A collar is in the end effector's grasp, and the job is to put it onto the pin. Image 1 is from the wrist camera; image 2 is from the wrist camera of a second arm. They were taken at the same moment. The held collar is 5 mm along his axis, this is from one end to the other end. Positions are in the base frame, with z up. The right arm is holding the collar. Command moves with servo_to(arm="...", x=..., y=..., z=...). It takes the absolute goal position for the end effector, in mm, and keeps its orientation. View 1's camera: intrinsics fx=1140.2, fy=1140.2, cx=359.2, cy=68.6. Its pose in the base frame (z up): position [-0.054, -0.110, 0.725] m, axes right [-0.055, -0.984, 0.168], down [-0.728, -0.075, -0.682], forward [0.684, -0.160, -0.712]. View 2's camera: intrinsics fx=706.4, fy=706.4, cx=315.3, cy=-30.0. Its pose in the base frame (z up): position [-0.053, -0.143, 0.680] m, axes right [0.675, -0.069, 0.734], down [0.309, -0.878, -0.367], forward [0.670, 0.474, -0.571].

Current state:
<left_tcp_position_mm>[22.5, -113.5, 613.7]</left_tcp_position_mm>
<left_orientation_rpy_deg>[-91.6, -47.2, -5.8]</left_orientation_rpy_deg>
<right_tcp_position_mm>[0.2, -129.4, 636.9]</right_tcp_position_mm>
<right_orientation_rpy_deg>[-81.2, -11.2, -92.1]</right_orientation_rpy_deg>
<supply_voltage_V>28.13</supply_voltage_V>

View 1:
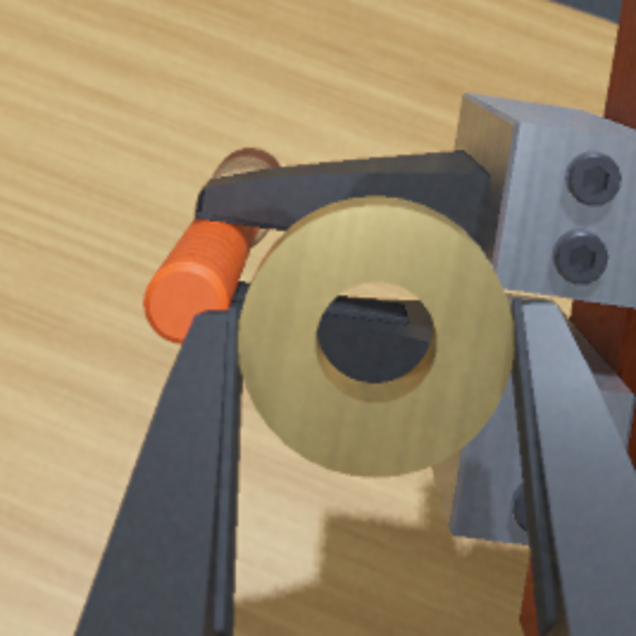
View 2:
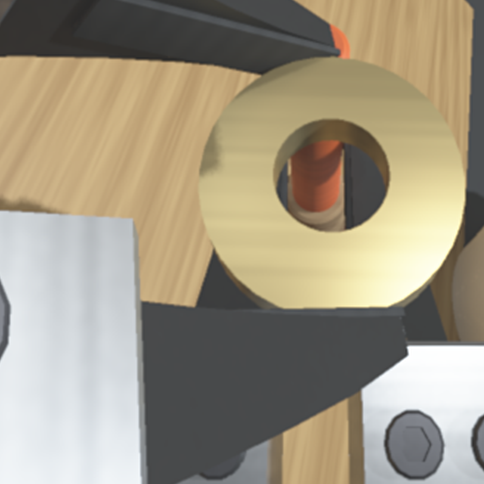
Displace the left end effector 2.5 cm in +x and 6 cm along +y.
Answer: servo_to(arm="left", x=47.5, y=-53.5, z=613.7)
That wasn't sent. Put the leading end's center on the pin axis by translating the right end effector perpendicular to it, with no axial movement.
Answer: servo_to(arm="right", x=1.9, y=-111.6, z=635.0)
